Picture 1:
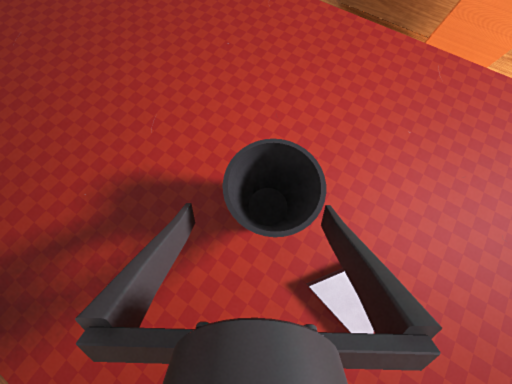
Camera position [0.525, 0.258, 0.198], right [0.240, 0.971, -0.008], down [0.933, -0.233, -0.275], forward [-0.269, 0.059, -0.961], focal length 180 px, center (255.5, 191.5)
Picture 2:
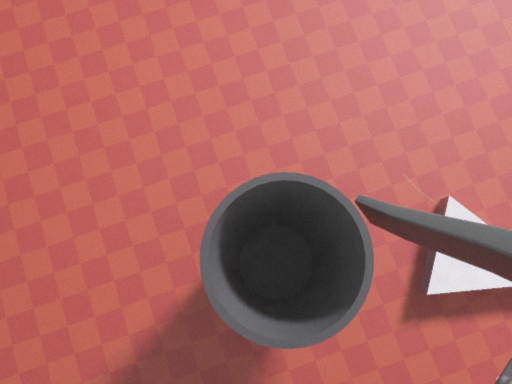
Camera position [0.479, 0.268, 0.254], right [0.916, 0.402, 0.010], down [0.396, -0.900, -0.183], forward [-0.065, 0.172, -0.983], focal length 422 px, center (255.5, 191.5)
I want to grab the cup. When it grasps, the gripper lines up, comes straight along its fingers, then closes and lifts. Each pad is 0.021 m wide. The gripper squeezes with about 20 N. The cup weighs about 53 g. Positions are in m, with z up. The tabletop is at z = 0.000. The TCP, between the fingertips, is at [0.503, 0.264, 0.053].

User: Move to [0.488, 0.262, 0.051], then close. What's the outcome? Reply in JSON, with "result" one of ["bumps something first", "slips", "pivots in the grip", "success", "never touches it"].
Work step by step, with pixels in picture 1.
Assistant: Open fingertips: [189, 196] and [314, 198]
Their height above the table: 0.051 m
Way in: clear.
The fingers overlap it by 0.045 m from their tips.
Width at the pads: 0.065 m
Once gripped, the pads press on it about 10° from head-on.
Weight: about 53 g
Center of mass: [270, 198]
The pads can hold that.
Answer: {"result": "success"}
